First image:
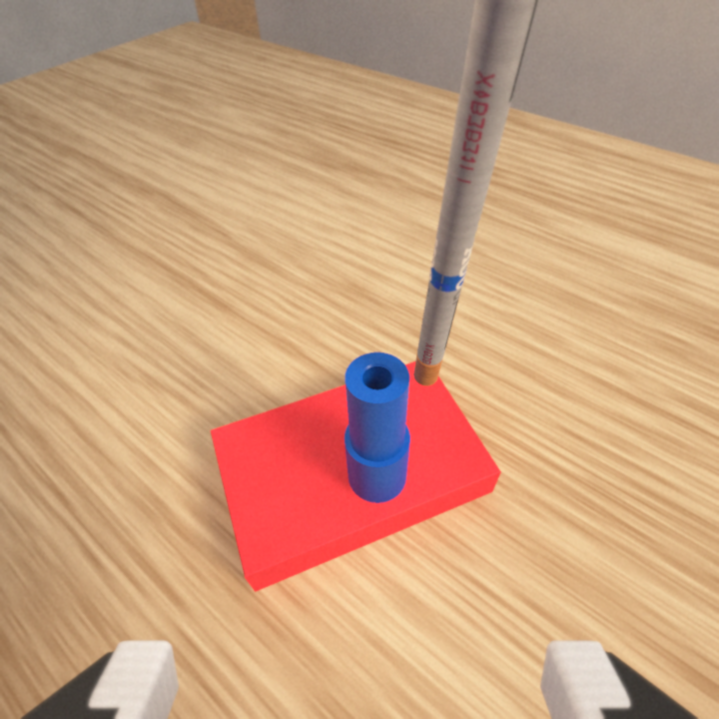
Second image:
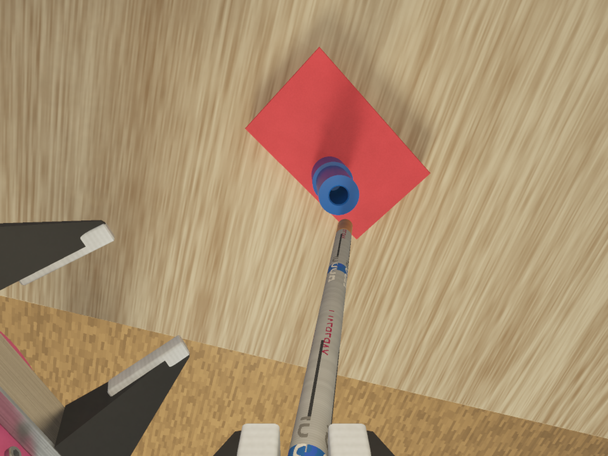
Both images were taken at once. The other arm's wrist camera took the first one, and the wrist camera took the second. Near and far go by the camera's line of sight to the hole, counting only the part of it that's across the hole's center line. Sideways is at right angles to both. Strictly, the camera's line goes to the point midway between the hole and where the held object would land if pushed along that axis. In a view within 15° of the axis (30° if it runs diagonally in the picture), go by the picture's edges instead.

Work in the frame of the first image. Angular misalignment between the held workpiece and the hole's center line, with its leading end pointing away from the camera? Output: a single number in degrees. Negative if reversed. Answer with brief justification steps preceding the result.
Leading end at (425, 376)
50 mm back along its center line: (450, 261)
If it were straight, that would be at (443, 229)
The difference has a component of 28.1 px toward the camera
At about 3.02 px/mm, that's 28.1 / 3.02 = 9.3 mm
Its rear end leans asin(9.3 / 50) = 11° that way, so its leading end points away from the camera
So: 11
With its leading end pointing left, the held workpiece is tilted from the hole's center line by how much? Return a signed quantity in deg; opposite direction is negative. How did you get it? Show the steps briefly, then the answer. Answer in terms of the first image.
Leading end at (425, 376)
50 mm back along its center line: (450, 261)
If it were straight, that would be at (443, 229)
The difference has a component of 6.1 px right
At about 4.96 px/mm, that's 6.1 / 4.96 = 1.2 mm
Its rear end leans asin(1.2 / 50) = 1° that way, so its leading end points left
So: 1
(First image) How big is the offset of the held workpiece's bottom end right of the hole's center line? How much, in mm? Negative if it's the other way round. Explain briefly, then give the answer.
Leading end at (425, 376), hole at (377, 376)
Gap along the axis ≈ 2.7 mm
Pushed straight in, it lands at (424, 382)
Its miss has a component of 47.8 px right
Scale that way ≈ 3.4 px/mm
Offset = 47.8 / 3.4 = 14.1 mm
So: 14.1
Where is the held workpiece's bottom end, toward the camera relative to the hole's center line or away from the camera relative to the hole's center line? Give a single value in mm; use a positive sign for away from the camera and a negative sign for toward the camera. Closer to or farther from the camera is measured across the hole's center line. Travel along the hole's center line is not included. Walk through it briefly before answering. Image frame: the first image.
The first image: leading end at (425, 376), hole at (377, 376)
The second image: leading end at (345, 225), hole at (338, 195)
Let g be the gap along the axis, d the offset away from the first image's camera, and s the offset to the right in the first image
s ≈ 14.1 mm
In the first image it looks 0.1 mm out along the axis: 0.61 g + 0.79 d - 0.06 s = 0.1
In the second image it looks -3.1 mm across the axis (right is positive): 0.99 d - 0.16 s = -3.1
Solving: g = 2.7 mm, d = -0.9 mm
So: -0.9
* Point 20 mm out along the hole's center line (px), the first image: (377, 330)
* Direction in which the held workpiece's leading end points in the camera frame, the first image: [0.02, 0.49, 0.87]
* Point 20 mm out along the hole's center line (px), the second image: (343, 205)
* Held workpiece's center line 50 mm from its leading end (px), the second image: (336, 279)
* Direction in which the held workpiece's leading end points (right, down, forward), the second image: [0.17, -0.38, 0.91]
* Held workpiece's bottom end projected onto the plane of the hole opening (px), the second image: (344, 223)
